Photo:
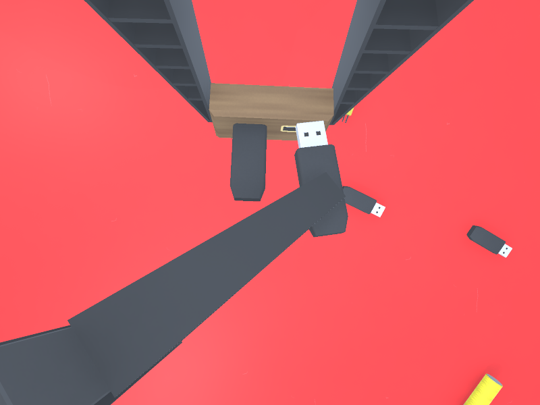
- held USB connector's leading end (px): (309, 123)
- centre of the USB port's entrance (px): (295, 129)
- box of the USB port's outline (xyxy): [282, 126, 307, 131]
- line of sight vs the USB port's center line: 65°
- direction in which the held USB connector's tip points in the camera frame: [-0.14, -0.97, 0.20]
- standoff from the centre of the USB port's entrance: 7.0 mm
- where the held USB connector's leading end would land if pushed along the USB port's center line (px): (309, 109)
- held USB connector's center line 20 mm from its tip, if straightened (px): (309, 167)

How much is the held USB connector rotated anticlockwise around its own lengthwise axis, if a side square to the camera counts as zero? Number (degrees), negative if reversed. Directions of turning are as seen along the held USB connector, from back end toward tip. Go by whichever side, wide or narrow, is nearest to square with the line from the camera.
-15

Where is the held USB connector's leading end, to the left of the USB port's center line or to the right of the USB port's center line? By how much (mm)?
6.6 mm right

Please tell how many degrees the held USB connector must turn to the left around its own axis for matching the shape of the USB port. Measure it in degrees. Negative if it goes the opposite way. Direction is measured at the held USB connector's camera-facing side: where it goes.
+1

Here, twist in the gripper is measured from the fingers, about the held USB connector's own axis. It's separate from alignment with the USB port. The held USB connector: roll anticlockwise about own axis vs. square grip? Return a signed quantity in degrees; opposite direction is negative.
-2

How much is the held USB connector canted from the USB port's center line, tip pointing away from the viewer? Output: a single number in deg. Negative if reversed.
-2

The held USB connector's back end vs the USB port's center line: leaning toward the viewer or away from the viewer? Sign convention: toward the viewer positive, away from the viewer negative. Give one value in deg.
-2

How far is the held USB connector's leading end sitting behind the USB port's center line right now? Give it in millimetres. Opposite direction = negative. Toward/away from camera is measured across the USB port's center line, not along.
-20.0

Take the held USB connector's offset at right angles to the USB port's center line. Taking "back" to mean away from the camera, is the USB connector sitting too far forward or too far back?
too far forward

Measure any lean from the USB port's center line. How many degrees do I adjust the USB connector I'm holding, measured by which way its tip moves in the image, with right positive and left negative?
9°

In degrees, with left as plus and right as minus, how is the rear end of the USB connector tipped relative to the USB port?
-9°
